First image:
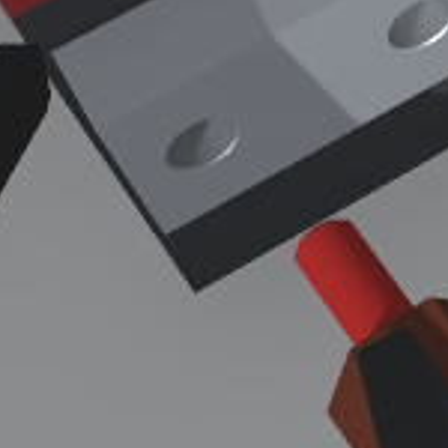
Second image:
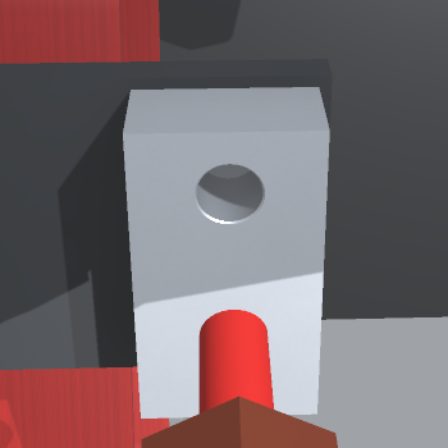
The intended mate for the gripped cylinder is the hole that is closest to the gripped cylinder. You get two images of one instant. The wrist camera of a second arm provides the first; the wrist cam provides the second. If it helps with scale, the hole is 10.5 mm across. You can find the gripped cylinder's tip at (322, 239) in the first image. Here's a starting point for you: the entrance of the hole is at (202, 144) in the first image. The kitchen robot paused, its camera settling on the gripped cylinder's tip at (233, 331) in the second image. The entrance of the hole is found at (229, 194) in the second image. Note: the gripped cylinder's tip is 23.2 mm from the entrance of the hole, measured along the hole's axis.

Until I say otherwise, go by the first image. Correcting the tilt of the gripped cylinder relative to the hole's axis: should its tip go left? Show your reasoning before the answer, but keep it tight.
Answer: Tip at (322, 239)
10 mm back along its center line: (359, 291)
If it were straight, that would be at (355, 293)
The difference has a component of 4.5 px right
At about 7.56 px/mm, that's 4.5 / 7.56 = 0.6 mm
Its back end leans asin(0.6 / 10) = 3° that way, so its tip points left
Final answer: No

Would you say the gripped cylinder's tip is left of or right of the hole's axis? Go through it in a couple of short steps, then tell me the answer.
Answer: Tip at (322, 239), hole at (202, 144)
Gap along the axis ≈ 23.2 mm
Pushed straight in, it lands at (247, 119)
Its miss has a component of 51.3 px right
Scale that way ≈ 7.24 px/mm
Offset = 51.3 / 7.24 = 7.1 mm
Final answer: Right
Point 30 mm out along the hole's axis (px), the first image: (298, 303)
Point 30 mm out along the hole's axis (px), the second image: (234, 324)
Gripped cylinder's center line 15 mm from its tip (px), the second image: (237, 421)
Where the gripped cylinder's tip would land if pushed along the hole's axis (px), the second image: (230, 232)
